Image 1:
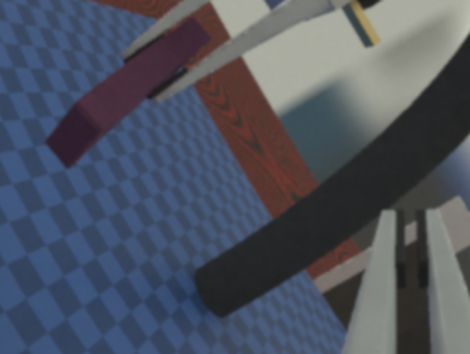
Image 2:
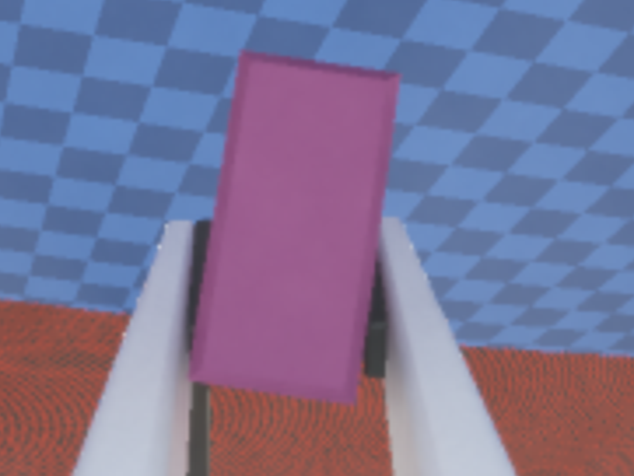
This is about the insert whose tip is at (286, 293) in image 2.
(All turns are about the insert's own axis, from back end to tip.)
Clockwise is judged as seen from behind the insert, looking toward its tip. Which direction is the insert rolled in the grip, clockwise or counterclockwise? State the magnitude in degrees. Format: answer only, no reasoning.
9.4 deg clockwise
